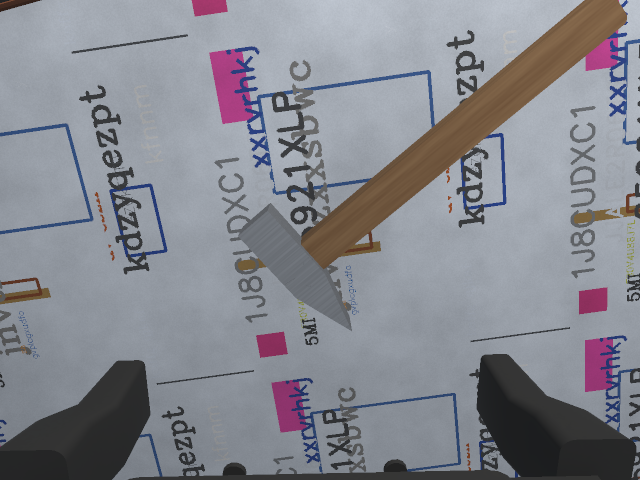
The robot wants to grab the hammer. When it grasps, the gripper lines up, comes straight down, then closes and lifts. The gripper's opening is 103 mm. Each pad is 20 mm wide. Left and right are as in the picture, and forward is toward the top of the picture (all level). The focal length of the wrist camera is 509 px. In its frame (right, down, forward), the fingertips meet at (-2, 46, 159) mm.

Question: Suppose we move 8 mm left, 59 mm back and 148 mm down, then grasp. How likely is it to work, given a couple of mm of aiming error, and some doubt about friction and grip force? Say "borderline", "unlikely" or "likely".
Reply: unlikely
